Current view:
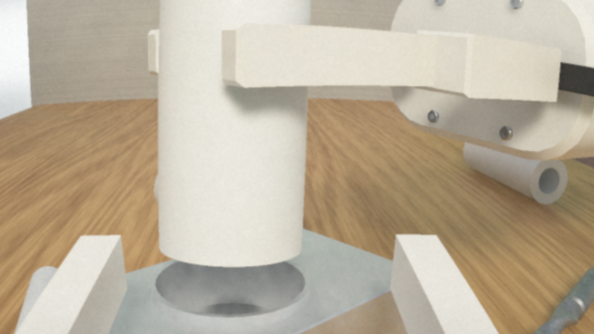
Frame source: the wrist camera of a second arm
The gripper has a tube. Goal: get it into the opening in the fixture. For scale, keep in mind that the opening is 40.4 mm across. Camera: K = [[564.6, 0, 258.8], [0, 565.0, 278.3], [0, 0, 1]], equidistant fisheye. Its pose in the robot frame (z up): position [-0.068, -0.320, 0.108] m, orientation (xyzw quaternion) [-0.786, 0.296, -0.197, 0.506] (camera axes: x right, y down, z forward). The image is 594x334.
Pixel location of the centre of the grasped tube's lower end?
(230, 246)
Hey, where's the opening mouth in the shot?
(230, 279)
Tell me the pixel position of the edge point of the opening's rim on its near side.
(230, 314)
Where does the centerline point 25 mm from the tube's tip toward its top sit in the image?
(231, 151)
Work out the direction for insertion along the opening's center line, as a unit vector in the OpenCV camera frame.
[-0.01, 0.91, 0.41]
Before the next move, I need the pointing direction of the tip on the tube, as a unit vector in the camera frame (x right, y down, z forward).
[-0.03, 0.95, 0.31]
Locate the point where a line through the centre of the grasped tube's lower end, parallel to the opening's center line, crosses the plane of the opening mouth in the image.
(230, 279)
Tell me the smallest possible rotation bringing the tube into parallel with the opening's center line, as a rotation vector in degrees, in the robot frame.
[4, -5, 0]
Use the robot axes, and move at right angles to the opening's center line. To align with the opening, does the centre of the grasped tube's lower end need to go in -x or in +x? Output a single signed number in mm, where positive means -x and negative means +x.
0.2
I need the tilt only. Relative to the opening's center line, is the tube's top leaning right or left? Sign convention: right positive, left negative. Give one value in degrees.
1
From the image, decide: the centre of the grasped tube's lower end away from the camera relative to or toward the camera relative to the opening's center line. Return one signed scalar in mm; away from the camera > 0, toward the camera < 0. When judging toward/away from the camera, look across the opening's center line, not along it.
0.2
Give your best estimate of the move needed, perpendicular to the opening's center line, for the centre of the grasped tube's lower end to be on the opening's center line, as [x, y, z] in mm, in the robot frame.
[-0.2, -0.1, 0.0]
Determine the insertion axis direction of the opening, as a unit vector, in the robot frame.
[0.00, 0.00, -1.00]
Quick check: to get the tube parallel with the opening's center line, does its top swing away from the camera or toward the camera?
toward
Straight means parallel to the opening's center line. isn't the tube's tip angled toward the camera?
yes
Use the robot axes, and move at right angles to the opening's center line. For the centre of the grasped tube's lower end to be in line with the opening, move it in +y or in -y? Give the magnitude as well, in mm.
0.1 mm -y
